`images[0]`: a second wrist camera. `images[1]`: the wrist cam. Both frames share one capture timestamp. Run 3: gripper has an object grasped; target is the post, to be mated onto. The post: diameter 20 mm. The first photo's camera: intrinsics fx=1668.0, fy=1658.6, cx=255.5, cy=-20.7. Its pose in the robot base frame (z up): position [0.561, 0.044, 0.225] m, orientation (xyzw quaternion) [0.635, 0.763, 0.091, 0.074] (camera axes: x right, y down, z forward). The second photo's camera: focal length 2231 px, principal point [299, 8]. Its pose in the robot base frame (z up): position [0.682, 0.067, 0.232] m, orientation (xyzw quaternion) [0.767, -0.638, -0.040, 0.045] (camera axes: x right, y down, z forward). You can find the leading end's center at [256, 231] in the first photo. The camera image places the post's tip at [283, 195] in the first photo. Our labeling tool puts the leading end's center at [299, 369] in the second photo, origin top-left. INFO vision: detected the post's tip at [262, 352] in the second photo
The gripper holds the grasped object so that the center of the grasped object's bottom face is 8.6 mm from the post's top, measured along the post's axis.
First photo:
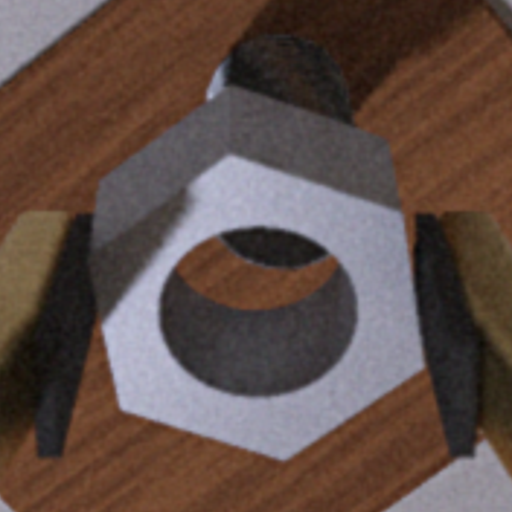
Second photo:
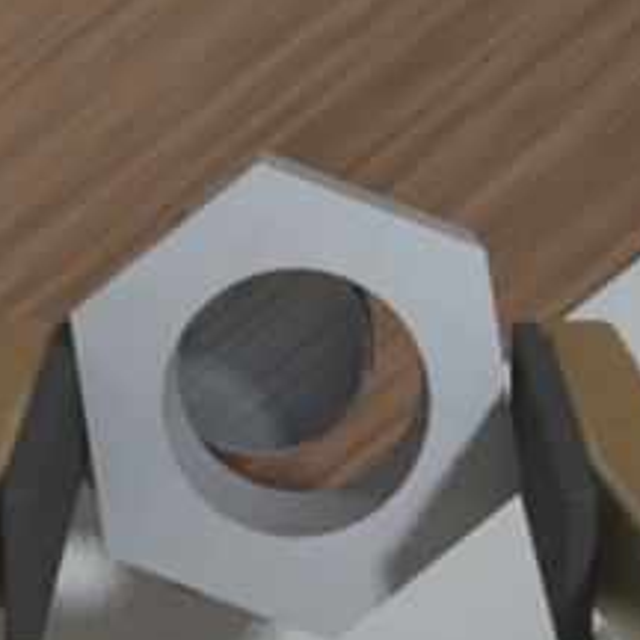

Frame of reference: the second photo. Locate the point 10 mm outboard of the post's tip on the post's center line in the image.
[259, 384]
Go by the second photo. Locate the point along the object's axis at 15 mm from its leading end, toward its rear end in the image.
[296, 398]
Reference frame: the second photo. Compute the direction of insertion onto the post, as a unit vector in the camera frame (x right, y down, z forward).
[0.00, -0.12, 0.99]
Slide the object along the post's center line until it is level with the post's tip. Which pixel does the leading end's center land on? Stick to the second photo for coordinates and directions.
[299, 341]
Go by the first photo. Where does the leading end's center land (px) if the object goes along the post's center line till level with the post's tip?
[255, 203]
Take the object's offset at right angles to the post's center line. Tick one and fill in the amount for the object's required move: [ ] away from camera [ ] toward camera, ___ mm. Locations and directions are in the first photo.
Toward camera, 0.8 mm
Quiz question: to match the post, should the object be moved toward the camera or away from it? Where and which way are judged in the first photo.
Toward it
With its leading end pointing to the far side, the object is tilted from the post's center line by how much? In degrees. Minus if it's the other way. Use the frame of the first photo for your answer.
-7.5
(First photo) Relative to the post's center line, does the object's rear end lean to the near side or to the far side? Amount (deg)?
far side, 7.5°
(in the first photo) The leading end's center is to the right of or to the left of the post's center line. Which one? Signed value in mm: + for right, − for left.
-3.3
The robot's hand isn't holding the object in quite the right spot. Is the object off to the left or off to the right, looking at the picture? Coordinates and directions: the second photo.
It's off to the right.
